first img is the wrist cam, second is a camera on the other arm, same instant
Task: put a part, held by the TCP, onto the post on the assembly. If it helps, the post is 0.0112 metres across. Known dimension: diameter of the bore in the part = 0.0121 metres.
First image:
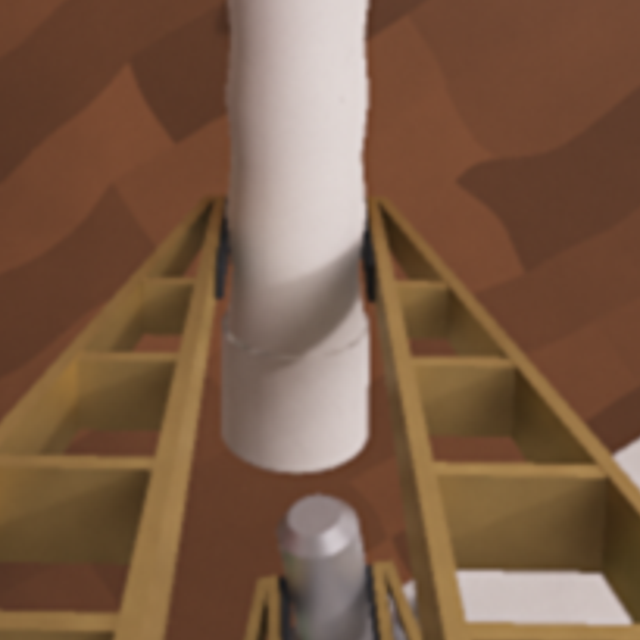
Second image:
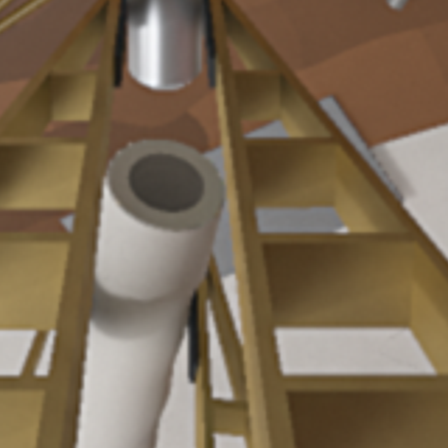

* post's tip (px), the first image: [314, 515]
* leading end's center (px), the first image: [294, 431]
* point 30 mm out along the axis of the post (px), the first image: [278, 328]
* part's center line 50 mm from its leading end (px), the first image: [296, 56]
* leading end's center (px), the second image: [166, 181]
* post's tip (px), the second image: [165, 76]
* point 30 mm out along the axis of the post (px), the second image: [165, 239]
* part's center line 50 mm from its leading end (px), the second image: [118, 395]
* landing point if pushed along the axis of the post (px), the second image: [166, 88]
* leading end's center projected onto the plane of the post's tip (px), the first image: [314, 533]
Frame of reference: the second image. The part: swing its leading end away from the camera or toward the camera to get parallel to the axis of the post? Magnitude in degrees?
away, 7°
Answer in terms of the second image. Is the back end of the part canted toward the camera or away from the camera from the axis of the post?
away
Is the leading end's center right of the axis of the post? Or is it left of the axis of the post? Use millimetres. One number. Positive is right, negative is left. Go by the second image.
+0.2
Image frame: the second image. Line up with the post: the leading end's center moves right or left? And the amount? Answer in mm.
left, 0.2 mm
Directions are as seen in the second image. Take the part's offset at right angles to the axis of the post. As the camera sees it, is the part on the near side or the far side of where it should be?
the near side
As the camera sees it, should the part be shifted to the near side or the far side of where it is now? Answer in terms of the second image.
the far side
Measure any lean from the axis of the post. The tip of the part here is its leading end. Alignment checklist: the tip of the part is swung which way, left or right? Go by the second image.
right
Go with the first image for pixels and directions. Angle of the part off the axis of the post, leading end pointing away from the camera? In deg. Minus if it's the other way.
-6
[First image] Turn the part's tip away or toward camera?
away
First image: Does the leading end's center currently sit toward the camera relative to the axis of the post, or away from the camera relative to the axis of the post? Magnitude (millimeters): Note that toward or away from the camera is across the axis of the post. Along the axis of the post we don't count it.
toward, 3.2 mm
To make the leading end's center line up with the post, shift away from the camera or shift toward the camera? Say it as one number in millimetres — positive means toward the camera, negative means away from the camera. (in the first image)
-3.2
